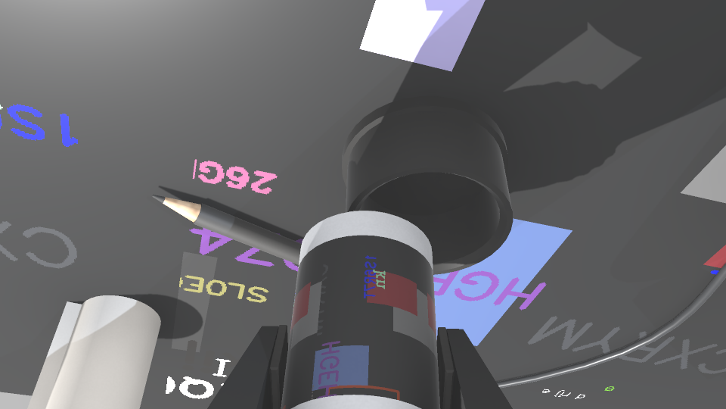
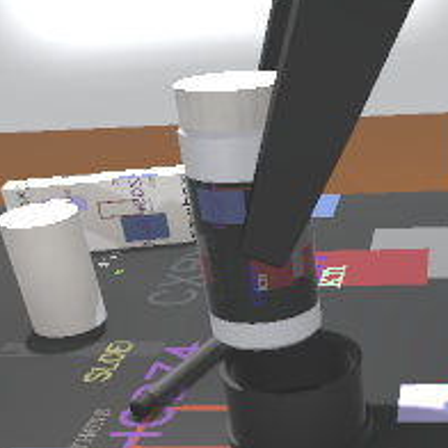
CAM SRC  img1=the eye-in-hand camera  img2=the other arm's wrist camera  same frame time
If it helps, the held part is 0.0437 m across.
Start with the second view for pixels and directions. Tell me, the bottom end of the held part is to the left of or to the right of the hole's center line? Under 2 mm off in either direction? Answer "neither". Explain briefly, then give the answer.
Leading end at (267, 328), hole at (291, 360)
Gap along the axis ≈ 4.8 mm
Pushed straight in, it lands at (269, 339)
Its miss has a component of 18.7 px to the left
Scale that way ≈ 2.52 px/mm
Offset = 18.7 / 2.52 = 7.4 mm
Answer: left
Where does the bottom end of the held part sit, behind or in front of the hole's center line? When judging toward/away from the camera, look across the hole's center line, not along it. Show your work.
The second view: leading end at (267, 328), hole at (291, 360)
The first view: leading end at (366, 250), hole at (428, 226)
Let g be the gap along the axis, d the offset away from the second view's camera, and s the offset to the right in the second view
s ≈ -7.4 mm
In the second view it looks 13.6 mm out along the axis: 0.89 g + 0.46 d + 0.01 s = 13.6
In the first view it looks -21.2 mm across the axis (right is positive): -0.99 d + 0.15 s = -21.2
Solving: g = 4.9 mm, d = 20.3 mm
Answer: behind
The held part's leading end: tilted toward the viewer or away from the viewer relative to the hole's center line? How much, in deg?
toward, 1 degree
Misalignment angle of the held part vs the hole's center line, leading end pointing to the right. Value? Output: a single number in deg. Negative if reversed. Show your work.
Leading end at (267, 328)
50 mm back along its center line: (251, 202)
If it were straight, that would be at (249, 203)
The difference has a component of 1.6 px to the right
At about 2.74 px/mm, that's 1.6 / 2.74 = 0.6 mm
Its tail end leans asin(0.6 / 50) = 1° that way, so its leading end points to the left
Answer: -1
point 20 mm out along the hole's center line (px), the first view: (432, 275)
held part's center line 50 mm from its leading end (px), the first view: (361, 388)
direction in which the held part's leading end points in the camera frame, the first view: [0.03, -0.74, 0.67]
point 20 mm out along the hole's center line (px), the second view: (284, 312)
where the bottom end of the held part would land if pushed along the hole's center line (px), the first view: (366, 238)
